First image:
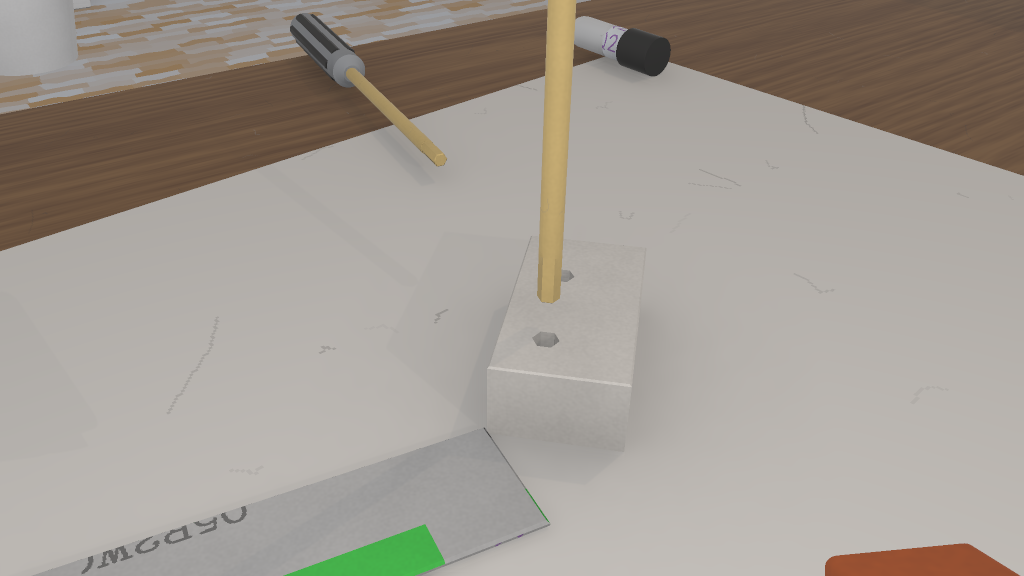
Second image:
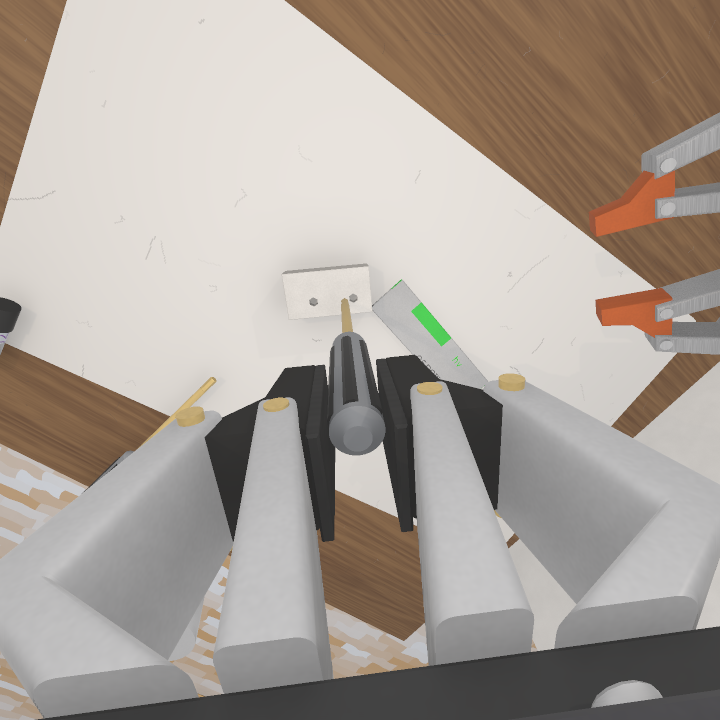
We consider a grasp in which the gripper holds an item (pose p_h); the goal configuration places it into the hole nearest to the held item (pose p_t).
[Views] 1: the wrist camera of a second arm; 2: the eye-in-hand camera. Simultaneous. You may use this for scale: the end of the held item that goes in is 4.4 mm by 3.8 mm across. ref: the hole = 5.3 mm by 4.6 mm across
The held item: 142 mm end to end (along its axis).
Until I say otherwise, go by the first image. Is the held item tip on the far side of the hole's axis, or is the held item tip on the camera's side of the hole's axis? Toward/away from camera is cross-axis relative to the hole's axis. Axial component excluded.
far side
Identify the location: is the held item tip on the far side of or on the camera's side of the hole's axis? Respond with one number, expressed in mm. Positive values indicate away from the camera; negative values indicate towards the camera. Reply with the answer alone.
5.1
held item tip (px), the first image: (548, 298)
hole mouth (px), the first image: (545, 339)
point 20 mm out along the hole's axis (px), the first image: (549, 248)
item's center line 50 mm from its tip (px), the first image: (560, 37)
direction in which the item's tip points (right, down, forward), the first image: [-0.02, 0.83, 0.55]
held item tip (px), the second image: (344, 301)
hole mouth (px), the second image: (353, 298)
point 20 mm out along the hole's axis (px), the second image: (354, 305)
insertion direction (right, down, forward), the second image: [-0.07, -0.35, 0.94]
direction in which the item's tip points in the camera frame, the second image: [-0.07, -0.35, 0.94]
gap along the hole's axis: 6.0 mm
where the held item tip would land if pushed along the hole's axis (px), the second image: (344, 299)
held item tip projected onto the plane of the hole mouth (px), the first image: (547, 323)
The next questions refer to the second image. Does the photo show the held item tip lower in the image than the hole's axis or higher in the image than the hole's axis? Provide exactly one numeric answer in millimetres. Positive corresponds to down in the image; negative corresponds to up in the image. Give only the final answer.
0.9
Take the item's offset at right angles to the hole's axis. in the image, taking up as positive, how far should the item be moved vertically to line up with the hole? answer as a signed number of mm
+0.9 mm
